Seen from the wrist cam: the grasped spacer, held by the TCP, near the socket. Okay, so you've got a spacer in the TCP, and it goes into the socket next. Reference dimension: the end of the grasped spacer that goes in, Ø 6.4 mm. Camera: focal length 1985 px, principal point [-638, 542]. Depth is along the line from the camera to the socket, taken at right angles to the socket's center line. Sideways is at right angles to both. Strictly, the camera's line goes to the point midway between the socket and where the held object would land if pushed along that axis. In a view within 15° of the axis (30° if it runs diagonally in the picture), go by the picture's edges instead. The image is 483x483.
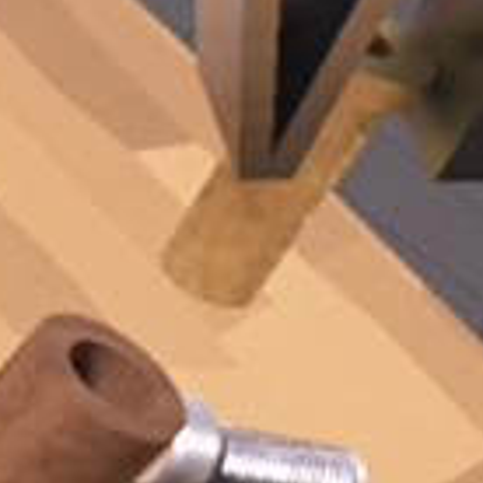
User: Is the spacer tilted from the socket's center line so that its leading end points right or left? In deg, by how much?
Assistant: Right, 9°
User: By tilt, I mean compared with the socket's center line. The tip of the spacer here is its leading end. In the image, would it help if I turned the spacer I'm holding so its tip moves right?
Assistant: No
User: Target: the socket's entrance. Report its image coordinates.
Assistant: [112, 376]
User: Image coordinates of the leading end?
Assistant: [207, 275]
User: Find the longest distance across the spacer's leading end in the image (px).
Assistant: 104 px
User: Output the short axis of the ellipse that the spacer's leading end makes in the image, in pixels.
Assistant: 50 px
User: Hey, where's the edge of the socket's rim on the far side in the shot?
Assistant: [128, 359]
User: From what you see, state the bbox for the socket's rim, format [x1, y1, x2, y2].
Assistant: [68, 340, 154, 414]
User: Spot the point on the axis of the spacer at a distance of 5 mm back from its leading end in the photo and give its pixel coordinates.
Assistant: [248, 213]
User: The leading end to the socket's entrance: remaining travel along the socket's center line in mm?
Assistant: 9.6 mm
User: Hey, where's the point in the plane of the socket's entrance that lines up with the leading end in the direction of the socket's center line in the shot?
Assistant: [112, 376]
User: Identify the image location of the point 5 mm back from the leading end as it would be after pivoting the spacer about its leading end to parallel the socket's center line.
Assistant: [261, 218]
